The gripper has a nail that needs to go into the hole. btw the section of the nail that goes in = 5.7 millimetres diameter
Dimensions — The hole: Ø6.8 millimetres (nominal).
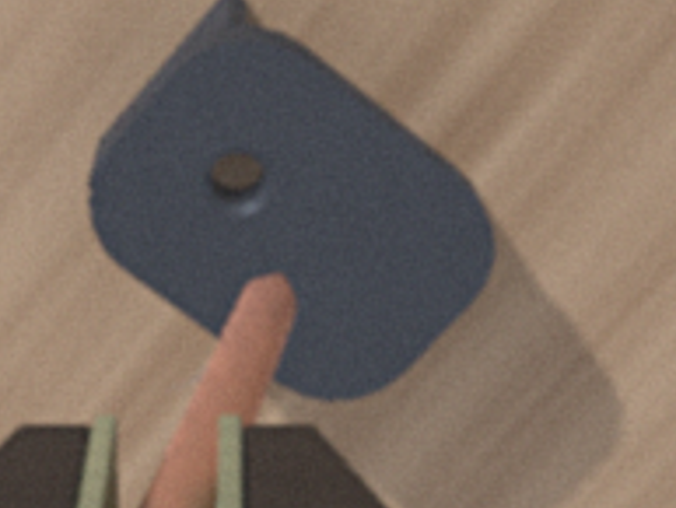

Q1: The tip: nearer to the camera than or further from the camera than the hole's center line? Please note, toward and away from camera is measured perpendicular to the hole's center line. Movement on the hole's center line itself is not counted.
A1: Further
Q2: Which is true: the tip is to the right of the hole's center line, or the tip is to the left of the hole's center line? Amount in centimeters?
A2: Right, 0.4 cm
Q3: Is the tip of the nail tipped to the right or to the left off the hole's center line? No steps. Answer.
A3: Right
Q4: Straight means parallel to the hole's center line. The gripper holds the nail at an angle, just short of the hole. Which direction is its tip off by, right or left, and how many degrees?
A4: Right, 10 degrees
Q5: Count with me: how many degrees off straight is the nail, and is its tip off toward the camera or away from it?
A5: 7 degrees, away from the camera.
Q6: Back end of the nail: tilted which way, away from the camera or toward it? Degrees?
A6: Toward the camera, 7°
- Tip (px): (280, 276)
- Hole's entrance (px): (237, 182)
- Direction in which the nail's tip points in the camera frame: [0.17, -0.21, 0.96]
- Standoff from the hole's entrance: 2.1 cm
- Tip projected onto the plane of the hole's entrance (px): (274, 199)
